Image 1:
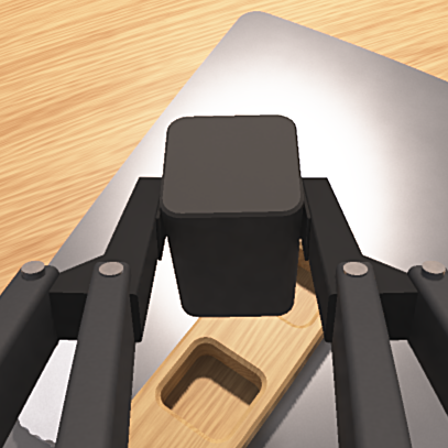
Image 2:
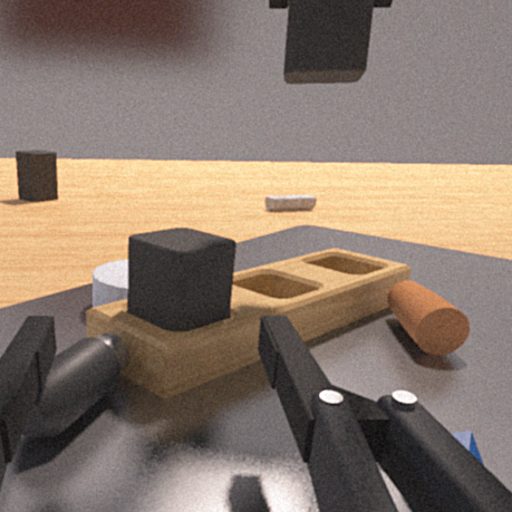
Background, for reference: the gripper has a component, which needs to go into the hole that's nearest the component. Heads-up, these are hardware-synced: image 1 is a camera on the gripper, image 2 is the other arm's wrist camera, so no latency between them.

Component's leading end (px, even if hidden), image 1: (237, 269)
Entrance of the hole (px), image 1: (211, 388)
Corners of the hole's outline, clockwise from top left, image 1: (202, 336), (267, 379), (220, 444), (154, 397)
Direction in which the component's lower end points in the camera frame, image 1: [0.03, 0.63, 0.78]
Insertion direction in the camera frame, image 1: [-0.01, 0.54, 0.84]
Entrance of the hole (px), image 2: (273, 282)
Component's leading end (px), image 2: (322, 77)
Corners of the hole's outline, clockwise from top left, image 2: (223, 280), (267, 268), (325, 285), (280, 299)
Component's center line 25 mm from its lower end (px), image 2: (328, 11)
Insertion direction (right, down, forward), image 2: [-0.03, 0.92, 0.39]
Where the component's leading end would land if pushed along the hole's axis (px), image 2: (295, 277)
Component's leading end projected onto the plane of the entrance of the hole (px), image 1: (234, 362)
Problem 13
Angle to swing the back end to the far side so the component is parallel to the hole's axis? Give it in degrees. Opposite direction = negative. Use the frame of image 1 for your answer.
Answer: -6.2
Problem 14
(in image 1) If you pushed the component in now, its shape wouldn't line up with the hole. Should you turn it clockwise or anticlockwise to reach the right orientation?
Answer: Turn it clockwise.
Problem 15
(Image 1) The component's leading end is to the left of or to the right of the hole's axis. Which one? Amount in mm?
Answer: Right, 10.1 mm
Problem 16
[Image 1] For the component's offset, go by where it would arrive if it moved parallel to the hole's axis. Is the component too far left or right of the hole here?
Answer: right
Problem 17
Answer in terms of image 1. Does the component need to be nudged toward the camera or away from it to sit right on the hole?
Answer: Toward it
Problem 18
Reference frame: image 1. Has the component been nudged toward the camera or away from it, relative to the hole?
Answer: Away from it
